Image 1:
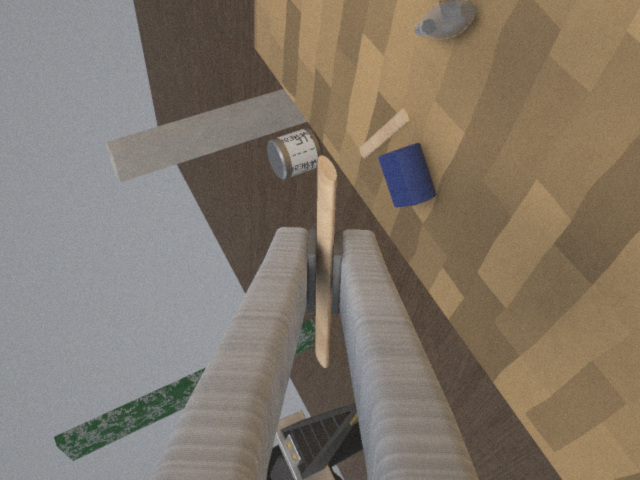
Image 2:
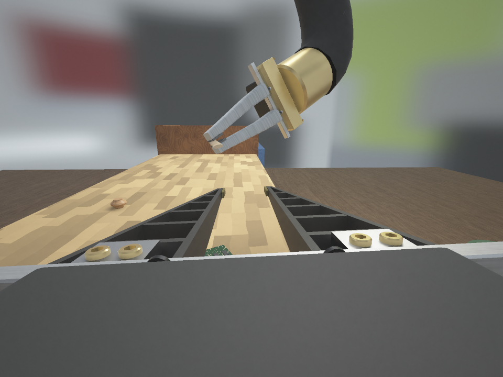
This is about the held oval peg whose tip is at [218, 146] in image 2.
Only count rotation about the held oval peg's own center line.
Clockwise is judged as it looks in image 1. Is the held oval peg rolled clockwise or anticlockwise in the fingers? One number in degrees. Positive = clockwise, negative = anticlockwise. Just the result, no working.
-19.2

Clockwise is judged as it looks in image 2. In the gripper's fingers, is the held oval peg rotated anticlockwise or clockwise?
Clockwise

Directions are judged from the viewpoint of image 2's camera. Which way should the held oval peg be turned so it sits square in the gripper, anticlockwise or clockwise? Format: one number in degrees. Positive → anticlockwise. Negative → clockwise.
19.2

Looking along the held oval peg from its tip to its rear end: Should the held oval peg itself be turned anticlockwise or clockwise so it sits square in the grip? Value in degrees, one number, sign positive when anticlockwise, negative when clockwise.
19.2
